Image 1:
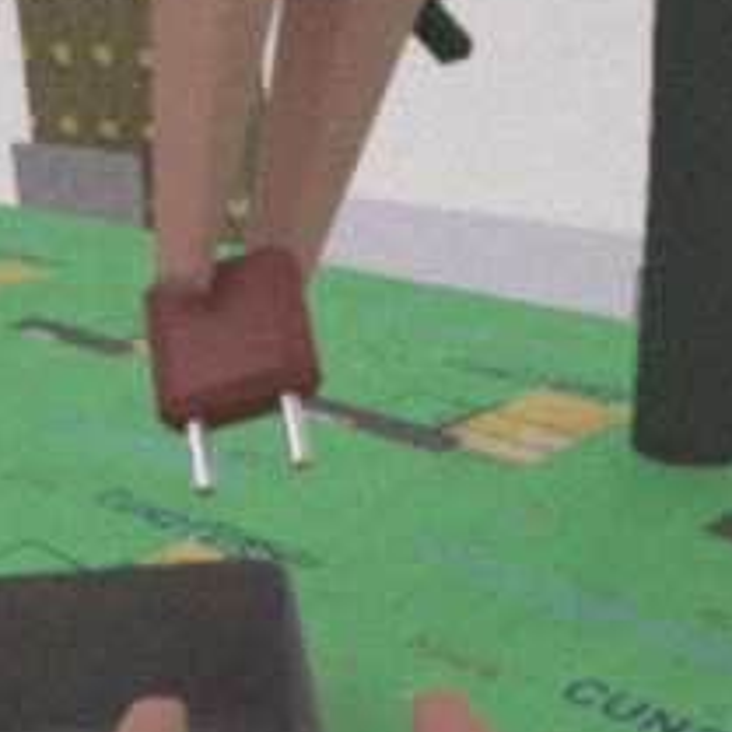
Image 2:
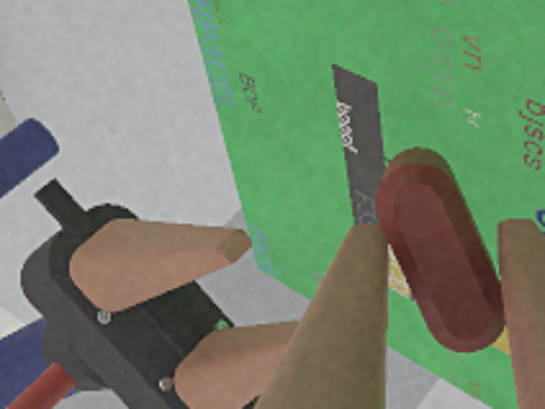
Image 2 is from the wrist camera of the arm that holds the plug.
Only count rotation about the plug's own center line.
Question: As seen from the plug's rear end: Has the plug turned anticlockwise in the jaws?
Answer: yes
